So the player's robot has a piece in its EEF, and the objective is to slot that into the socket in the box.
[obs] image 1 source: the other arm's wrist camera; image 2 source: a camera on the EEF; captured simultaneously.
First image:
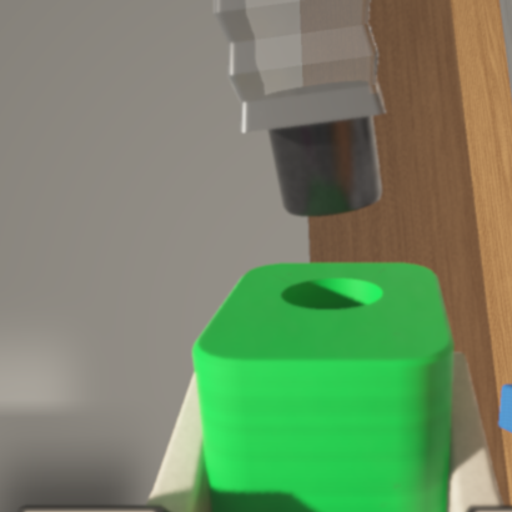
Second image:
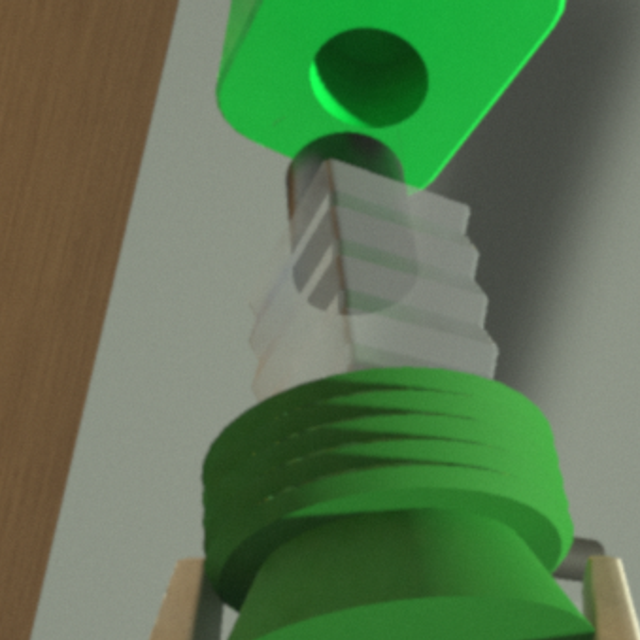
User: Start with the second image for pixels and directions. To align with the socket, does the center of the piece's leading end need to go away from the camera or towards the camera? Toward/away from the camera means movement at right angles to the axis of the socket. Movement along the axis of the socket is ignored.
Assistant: Towards
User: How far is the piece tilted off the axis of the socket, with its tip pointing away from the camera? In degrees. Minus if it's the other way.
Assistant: 1.4
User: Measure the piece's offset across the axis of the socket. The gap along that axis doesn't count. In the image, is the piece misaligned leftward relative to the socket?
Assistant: Yes
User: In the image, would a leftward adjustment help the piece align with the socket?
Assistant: No
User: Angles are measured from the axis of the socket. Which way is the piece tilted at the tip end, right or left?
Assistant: Left
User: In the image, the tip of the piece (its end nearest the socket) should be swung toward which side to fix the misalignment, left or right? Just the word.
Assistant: right
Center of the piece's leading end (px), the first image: (333, 202)
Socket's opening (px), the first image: (331, 293)
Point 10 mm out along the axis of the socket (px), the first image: (329, 231)
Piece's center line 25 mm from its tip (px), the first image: (305, 32)
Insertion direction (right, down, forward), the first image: [0.00, 0.93, 0.37]
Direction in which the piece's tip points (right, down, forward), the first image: [0.12, 0.89, 0.44]
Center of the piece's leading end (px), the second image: (344, 177)
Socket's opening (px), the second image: (369, 80)
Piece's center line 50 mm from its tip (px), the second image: (384, 498)
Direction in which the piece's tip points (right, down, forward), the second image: [-0.13, -0.87, 0.47]
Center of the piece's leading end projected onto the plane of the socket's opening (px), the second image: (350, 108)
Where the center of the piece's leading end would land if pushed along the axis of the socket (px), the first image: (335, 282)
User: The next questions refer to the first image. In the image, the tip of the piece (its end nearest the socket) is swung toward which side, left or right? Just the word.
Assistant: right
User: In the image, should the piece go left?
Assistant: Yes
